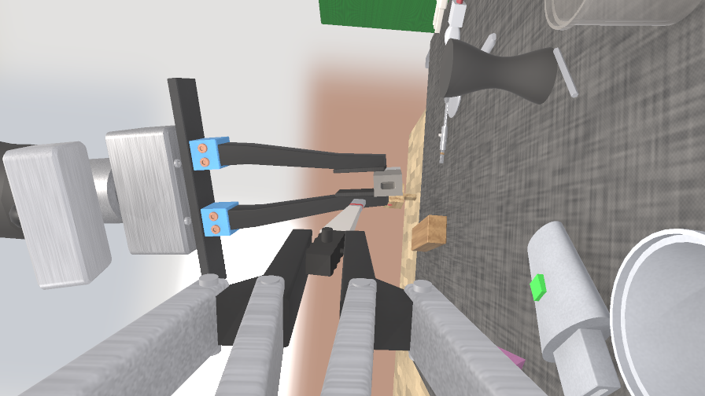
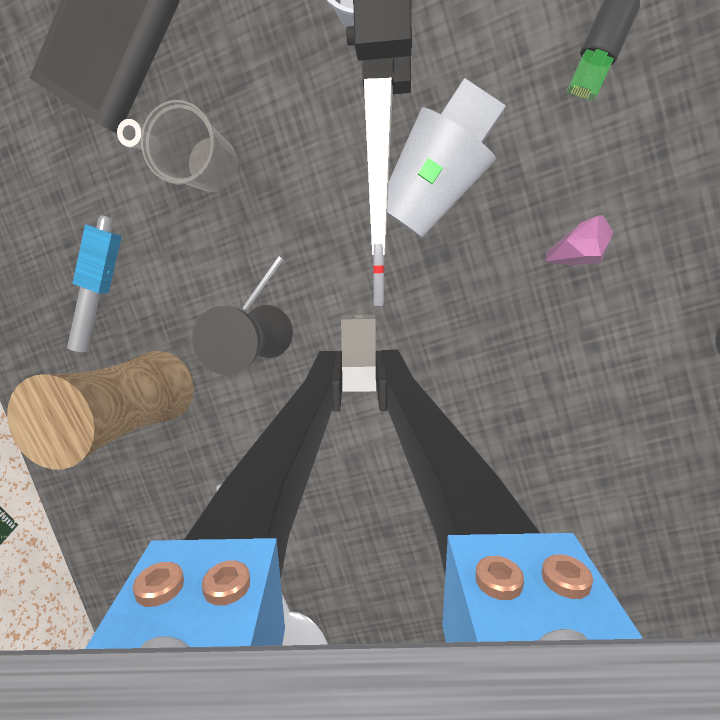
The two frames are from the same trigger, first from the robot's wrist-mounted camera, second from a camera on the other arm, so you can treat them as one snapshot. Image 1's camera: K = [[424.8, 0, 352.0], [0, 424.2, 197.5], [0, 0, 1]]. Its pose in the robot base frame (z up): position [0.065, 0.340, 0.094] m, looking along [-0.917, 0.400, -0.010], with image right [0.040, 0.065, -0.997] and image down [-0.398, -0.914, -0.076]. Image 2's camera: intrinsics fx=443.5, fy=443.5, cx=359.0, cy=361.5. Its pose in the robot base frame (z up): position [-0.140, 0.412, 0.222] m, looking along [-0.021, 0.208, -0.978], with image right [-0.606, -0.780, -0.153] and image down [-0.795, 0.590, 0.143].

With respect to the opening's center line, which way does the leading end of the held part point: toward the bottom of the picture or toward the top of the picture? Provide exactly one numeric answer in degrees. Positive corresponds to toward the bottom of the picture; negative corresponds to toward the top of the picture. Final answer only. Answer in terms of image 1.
-1
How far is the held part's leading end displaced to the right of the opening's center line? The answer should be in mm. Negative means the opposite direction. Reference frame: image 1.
-14.3
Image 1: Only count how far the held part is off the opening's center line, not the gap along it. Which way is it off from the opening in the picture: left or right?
Left
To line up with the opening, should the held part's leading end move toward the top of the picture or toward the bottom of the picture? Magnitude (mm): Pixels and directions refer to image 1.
7.4 mm up
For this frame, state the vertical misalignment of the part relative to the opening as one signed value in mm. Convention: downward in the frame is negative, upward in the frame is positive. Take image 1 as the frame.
-7.4 mm
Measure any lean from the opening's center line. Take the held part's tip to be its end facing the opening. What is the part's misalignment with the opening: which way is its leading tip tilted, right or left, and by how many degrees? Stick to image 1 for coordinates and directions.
Right, 7 degrees
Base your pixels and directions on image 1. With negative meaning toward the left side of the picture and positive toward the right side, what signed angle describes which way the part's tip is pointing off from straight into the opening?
+7°
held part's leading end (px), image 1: (359, 201)
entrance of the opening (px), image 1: (388, 185)
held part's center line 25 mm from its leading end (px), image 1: (350, 215)
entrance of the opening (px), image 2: (358, 316)
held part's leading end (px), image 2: (378, 303)
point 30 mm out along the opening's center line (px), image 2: (357, 224)
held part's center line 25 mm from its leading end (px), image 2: (378, 216)
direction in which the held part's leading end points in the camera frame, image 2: [0.01, 0.95, 0.31]
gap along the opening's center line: 5.3 mm
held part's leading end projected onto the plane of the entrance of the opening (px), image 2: (379, 321)
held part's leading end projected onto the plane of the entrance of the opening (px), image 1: (360, 199)
